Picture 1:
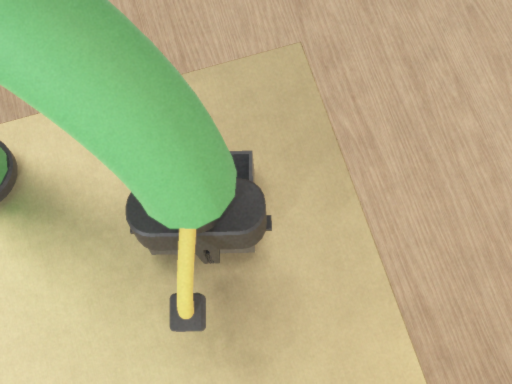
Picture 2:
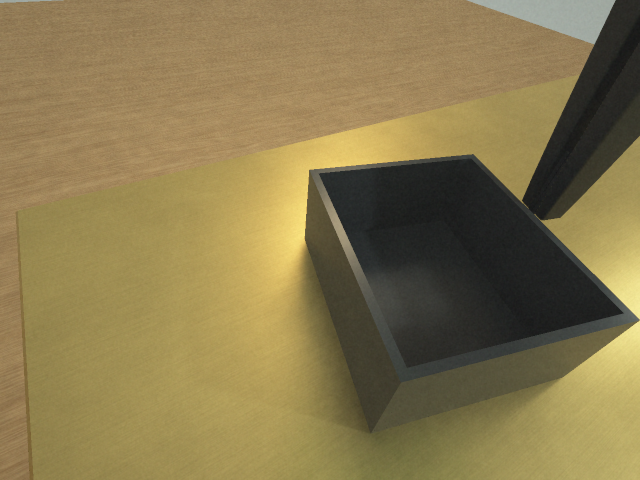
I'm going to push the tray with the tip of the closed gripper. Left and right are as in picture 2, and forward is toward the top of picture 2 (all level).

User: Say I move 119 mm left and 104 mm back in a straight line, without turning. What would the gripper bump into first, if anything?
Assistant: The tray
